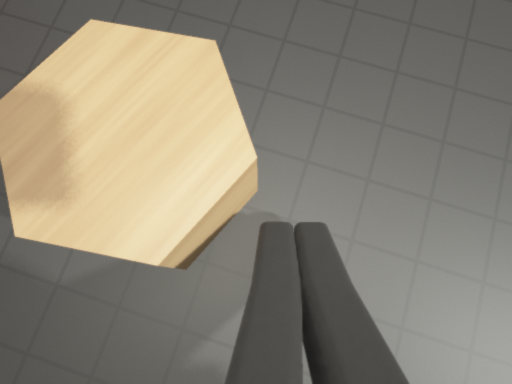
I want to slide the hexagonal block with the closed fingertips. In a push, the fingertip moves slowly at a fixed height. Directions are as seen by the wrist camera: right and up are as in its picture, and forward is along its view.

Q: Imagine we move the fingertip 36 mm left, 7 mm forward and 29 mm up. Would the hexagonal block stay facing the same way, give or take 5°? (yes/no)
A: no

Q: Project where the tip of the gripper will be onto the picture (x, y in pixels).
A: (178, 154)

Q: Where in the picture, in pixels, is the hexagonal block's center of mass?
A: (142, 154)

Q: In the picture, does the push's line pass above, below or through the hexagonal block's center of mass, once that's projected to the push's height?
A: Above it

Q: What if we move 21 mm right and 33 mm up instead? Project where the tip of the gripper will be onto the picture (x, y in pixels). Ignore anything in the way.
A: (363, 138)

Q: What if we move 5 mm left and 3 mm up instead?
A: (276, 237)

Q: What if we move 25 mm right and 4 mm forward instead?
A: (372, 245)
